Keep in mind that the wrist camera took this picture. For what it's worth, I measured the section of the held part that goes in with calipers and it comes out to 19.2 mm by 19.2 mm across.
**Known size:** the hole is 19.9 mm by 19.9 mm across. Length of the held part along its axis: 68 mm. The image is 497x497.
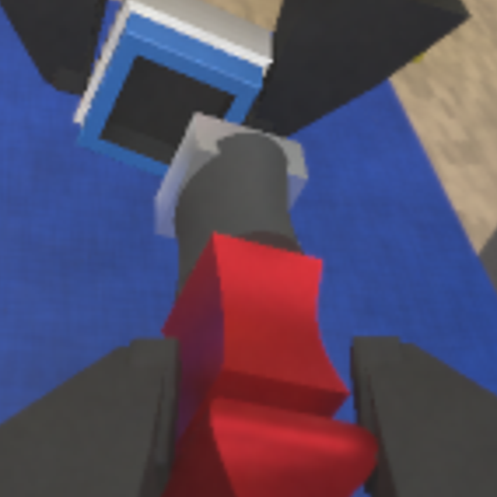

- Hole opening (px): [166, 117]
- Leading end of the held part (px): [226, 167]
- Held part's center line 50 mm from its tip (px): [251, 409]
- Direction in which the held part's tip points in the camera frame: [-0.09, -0.62, 0.78]
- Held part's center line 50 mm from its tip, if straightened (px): [216, 388]
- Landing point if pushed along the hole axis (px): [229, 120]
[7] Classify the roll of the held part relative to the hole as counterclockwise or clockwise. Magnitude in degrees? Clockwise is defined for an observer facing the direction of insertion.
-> Counterclockwise, 3°
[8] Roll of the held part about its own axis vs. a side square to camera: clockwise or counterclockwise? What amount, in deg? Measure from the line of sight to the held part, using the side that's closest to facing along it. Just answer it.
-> Clockwise, 27°
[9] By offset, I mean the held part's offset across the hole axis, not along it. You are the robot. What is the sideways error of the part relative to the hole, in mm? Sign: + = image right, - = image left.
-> +11.8 mm
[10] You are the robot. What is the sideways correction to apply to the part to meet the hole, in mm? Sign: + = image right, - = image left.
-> -11.8 mm
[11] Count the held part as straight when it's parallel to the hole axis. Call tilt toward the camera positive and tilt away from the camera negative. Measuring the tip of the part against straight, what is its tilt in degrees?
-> +4°
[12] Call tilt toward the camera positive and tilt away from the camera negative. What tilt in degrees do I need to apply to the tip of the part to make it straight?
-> -4°
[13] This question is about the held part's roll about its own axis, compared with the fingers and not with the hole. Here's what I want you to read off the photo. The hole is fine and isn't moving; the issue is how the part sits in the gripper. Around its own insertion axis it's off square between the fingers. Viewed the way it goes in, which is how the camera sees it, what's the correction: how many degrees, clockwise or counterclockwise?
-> 24 degrees counterclockwise
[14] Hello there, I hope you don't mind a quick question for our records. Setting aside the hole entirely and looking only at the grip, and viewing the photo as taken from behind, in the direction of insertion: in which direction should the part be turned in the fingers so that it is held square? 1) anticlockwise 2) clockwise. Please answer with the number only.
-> 1
